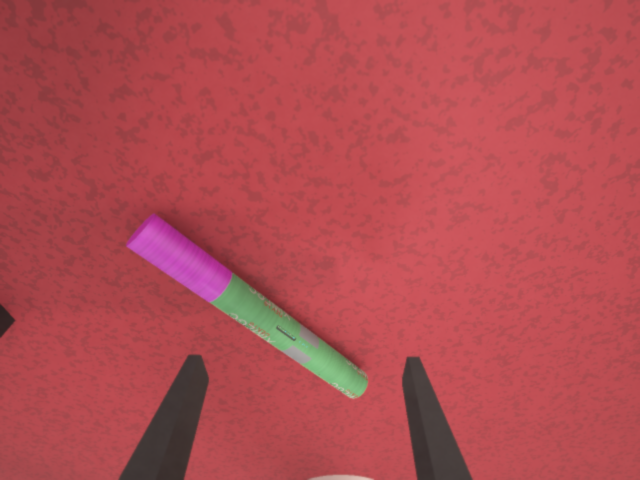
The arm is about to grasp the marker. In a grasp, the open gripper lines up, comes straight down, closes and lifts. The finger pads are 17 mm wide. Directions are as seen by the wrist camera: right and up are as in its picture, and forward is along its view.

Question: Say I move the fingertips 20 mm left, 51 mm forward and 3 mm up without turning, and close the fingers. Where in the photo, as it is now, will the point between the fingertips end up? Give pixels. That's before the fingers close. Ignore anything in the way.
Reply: (268, 324)

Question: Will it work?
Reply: Yes
